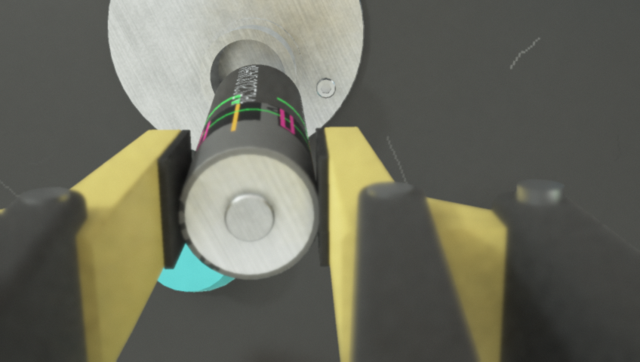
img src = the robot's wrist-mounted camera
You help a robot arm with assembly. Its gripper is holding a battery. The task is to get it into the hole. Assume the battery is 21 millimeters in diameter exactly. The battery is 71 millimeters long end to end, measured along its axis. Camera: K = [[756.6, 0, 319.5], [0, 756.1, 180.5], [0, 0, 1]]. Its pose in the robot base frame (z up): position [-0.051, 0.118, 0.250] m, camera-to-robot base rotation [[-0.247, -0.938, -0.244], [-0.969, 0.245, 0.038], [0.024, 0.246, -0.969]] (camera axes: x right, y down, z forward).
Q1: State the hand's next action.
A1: Swing the battery's rear end 2° left and 4° up in the image, pivoting on its tip. Shift the battery 5 mm left and 3 mm up in the image. Then guide it straight in.
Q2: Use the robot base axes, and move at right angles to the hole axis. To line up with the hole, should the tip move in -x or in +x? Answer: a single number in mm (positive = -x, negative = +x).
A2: -4
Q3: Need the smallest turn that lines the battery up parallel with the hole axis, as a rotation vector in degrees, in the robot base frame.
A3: [-1, 5, 0]
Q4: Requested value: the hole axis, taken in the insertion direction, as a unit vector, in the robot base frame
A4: [0.00, 0.00, -1.00]
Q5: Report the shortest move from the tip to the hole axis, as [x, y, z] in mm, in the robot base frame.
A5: [3.7, 4.4, 0.0]
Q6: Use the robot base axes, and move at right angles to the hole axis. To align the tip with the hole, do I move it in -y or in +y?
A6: +y
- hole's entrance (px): (247, 77)
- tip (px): (257, 108)
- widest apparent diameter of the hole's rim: 76 px
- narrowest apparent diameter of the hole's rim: 74 px
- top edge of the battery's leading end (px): (256, 64)
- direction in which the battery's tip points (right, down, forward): [-0.06, -0.32, 0.95]
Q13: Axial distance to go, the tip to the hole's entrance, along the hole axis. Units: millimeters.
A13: Unclear from nearly end-on: probably 30 to 54 mm. A look from the side would settle it.
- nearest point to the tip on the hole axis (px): (235, 98)
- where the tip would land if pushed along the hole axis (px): (266, 86)
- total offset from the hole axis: 6 mm
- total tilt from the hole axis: 5°
